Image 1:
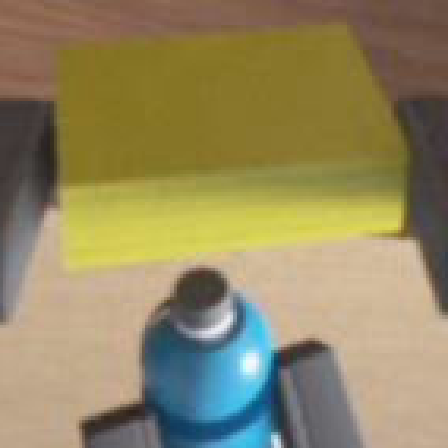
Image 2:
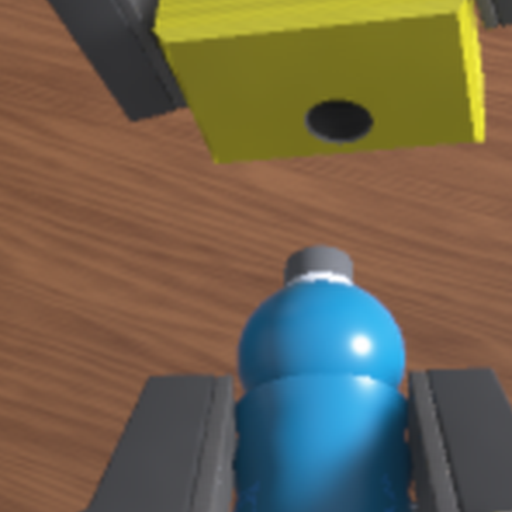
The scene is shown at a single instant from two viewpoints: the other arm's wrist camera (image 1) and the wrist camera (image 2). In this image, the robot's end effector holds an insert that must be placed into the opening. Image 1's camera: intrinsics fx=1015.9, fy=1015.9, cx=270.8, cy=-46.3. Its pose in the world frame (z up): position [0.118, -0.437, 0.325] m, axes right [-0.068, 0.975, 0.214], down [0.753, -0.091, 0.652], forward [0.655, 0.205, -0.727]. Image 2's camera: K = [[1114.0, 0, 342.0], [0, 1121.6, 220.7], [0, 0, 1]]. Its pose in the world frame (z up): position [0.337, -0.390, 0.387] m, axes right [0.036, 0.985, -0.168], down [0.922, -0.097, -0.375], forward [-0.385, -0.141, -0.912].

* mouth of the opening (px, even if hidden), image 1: (213, 149)
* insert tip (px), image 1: (201, 288)
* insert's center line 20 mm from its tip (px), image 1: (205, 365)
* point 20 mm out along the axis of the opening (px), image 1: (209, 241)
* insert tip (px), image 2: (318, 263)
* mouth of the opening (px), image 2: (338, 122)
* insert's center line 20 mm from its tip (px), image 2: (321, 384)
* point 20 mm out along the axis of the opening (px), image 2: (333, 221)
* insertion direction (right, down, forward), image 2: [0.04, -0.82, 0.57]
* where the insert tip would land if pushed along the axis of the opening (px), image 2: (327, 115)
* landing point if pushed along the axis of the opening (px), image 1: (205, 158)
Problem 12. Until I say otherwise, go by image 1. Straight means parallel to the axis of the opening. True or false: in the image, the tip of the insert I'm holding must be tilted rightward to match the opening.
True
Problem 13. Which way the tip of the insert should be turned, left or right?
It should be turned to the right.
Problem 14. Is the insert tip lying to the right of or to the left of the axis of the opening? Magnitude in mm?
1.2 mm left
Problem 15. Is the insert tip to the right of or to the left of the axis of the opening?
left
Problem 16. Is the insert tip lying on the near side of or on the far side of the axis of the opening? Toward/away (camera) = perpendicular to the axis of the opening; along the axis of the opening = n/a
near side
